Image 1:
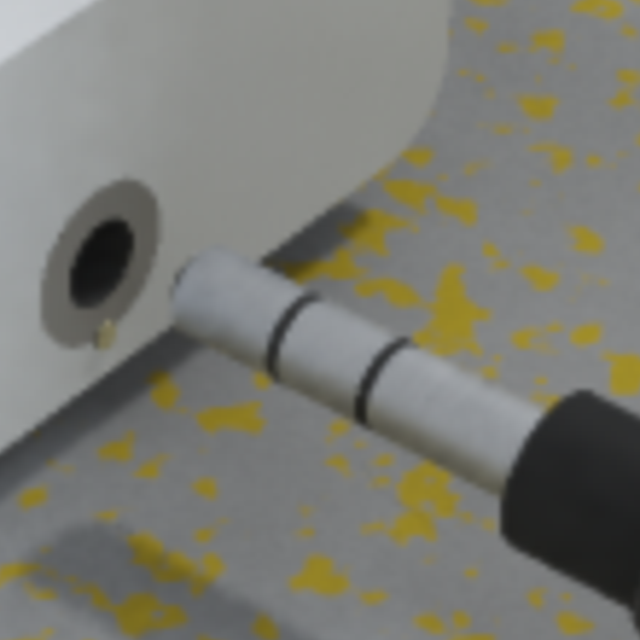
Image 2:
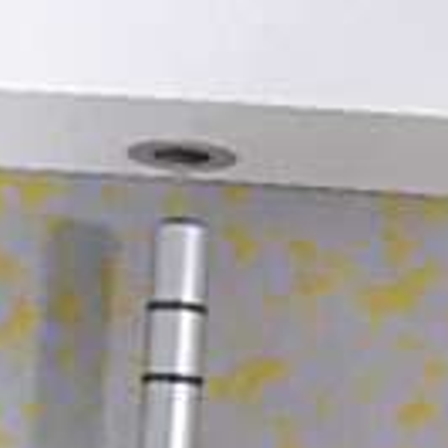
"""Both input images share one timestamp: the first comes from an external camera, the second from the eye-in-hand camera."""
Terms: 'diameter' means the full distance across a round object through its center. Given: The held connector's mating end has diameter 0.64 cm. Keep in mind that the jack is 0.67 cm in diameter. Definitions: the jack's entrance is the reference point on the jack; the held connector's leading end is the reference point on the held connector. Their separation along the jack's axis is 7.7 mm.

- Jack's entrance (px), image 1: (100, 263)
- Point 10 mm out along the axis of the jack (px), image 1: (213, 321)
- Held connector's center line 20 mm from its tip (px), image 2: (170, 410)
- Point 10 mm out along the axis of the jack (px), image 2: (176, 246)
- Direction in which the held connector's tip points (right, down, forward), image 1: [-0.76, -0.44, 0.47]
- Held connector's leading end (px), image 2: (183, 222)
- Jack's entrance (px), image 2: (182, 155)
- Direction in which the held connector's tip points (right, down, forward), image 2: [0.07, -0.98, 0.16]
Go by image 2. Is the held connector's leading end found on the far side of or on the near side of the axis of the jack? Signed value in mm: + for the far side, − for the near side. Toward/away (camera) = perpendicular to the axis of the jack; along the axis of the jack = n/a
-1.7
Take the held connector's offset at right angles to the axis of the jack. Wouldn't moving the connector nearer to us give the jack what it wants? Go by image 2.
No
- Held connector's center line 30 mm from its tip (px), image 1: (552, 470)
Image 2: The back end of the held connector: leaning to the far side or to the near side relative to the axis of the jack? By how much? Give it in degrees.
0°
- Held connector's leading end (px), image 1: (192, 283)
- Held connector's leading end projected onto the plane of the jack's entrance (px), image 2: (187, 152)
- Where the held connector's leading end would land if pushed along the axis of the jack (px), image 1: (104, 239)
